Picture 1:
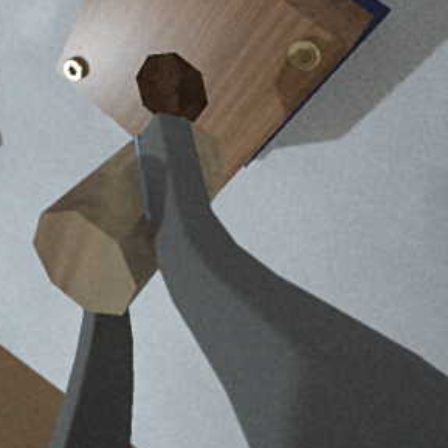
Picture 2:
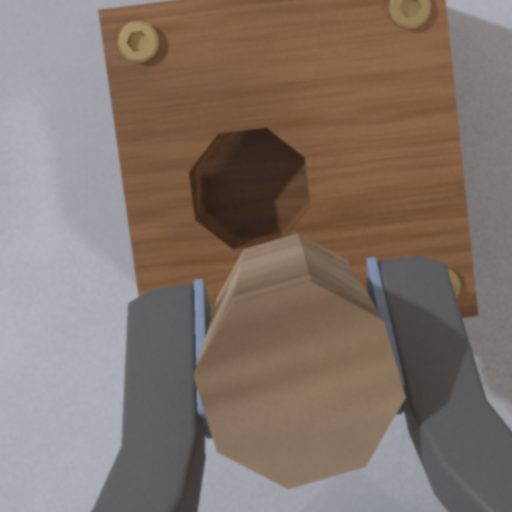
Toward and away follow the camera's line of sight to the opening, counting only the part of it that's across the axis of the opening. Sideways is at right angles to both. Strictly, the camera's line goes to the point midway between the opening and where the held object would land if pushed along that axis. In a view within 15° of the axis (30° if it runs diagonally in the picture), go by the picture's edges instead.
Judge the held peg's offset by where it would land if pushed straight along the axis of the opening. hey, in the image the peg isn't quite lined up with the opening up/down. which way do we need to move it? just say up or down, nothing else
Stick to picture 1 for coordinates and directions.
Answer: up
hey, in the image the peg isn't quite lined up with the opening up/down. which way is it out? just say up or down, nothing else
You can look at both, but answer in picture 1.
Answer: down
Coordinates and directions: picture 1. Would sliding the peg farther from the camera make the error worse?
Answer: No
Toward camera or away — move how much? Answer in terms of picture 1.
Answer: 6.8 mm away from the camera.
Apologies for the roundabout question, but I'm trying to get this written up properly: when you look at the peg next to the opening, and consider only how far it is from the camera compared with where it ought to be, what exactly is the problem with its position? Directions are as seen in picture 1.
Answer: It's too close to the camera
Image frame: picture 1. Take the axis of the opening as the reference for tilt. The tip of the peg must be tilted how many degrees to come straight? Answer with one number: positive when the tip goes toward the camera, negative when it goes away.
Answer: +2°
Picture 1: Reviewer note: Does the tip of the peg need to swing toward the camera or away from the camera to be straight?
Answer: The tip needs to swing 2° toward the camera.
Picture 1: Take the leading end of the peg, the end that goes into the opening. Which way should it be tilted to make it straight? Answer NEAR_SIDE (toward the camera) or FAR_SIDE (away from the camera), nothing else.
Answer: NEAR_SIDE
